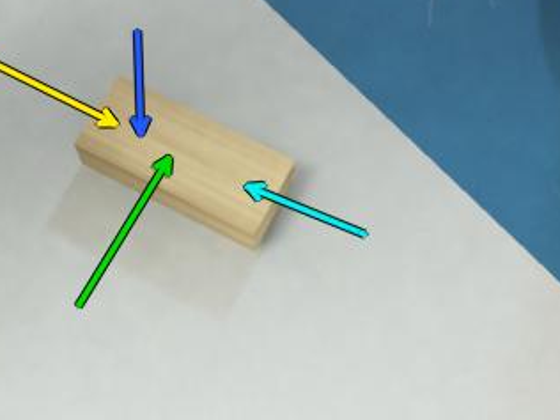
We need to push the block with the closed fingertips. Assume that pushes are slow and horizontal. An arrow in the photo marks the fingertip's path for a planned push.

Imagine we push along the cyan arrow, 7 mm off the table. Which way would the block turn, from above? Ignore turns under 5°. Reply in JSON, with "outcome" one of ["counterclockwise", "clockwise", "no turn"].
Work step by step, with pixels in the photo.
The push goes from (364, 234) to (247, 186).
In the photo, it goes mostly left.
The center of mass is at (185, 162).
The push's line passes through the center of mass.
Pushing left, through the center of mass, slides it with almost no turn.
Answer: {"outcome": "no turn"}
